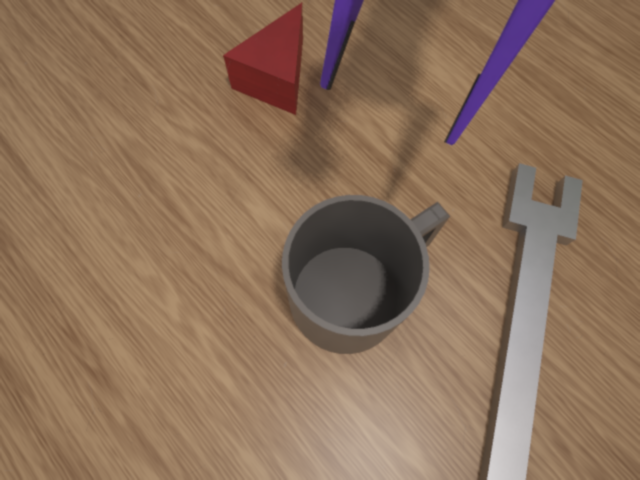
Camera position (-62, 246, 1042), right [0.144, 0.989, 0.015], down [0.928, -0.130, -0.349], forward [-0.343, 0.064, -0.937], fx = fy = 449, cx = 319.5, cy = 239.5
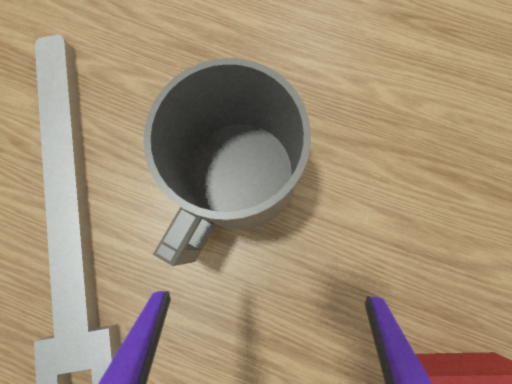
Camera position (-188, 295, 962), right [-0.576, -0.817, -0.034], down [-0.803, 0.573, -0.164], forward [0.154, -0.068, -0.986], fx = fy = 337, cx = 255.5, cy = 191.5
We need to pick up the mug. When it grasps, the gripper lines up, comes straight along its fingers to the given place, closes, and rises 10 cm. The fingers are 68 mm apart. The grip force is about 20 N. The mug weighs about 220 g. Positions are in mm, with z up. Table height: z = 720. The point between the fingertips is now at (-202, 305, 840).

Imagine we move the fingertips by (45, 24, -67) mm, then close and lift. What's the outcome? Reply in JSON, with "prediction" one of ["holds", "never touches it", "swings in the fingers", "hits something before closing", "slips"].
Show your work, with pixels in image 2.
Open fingertips: (125, 235) and (246, 237)
Their height above the table: 53 mm
Way in: clear.
The fingers overlap it by 21 mm from their tips.
Width at the pads: 14 mm
Once gripped, the pads press on it head-on.
Weight: about 220 g
Center of mass: (231, 169)
The pads can hold that.
Answer: {"prediction": "holds"}
